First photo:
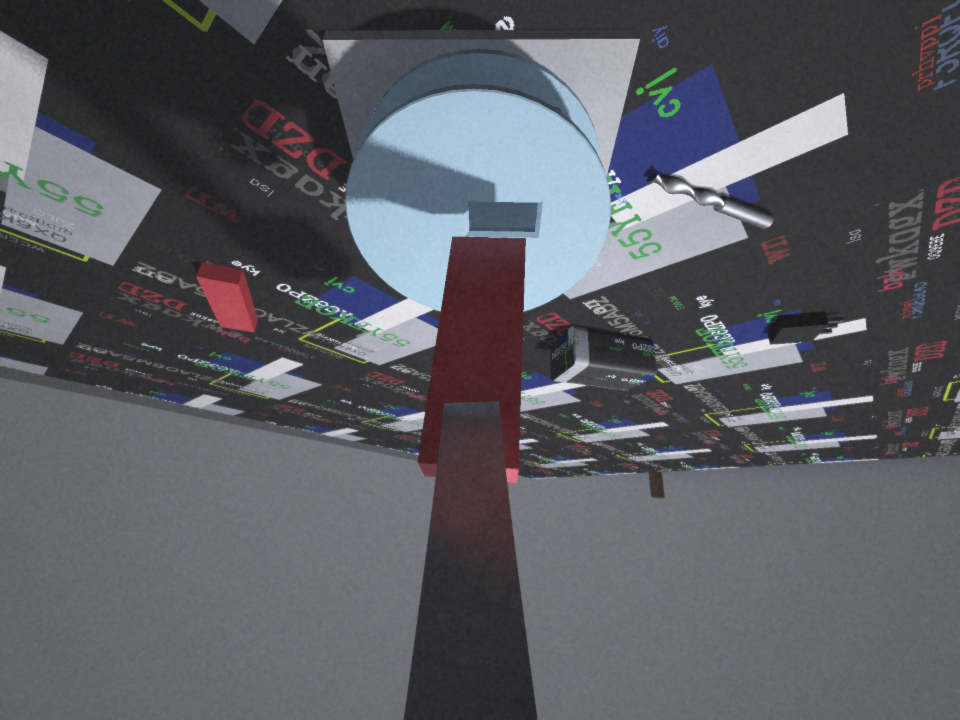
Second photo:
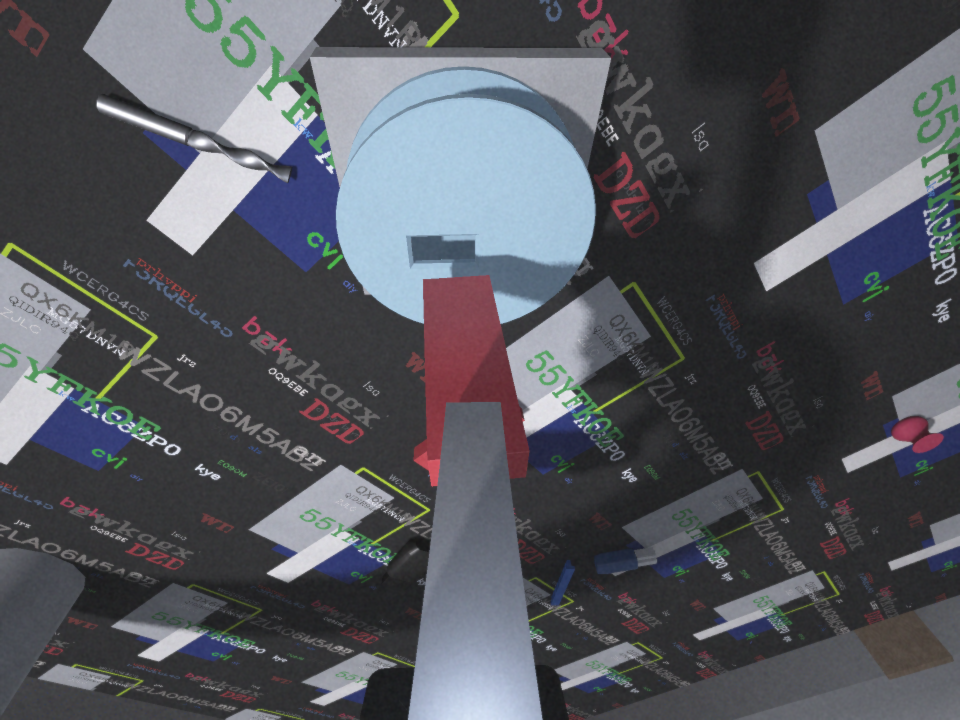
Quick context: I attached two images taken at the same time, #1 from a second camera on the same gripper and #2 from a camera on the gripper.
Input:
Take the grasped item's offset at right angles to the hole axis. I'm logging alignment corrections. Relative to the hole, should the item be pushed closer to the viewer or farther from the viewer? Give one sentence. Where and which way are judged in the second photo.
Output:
It should be pushed closer to the viewer.

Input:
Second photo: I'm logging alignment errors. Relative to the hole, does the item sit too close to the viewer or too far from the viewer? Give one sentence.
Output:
It sits too far from the viewer.

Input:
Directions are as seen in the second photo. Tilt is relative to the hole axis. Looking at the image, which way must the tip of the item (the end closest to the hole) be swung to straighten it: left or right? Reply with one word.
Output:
right

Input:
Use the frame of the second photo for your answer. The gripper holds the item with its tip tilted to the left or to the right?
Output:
The tip is tilted to the left.

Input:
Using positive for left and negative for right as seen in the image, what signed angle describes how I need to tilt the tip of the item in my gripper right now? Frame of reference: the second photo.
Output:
-2°

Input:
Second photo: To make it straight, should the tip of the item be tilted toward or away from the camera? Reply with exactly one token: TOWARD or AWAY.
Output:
TOWARD

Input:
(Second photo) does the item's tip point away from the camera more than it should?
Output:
yes

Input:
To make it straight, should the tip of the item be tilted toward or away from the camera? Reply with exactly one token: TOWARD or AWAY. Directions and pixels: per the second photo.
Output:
TOWARD

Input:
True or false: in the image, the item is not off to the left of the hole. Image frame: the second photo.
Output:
True

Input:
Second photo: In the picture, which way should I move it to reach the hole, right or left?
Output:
left

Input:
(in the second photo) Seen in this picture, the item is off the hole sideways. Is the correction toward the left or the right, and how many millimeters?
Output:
Toward the left, 3.6 mm
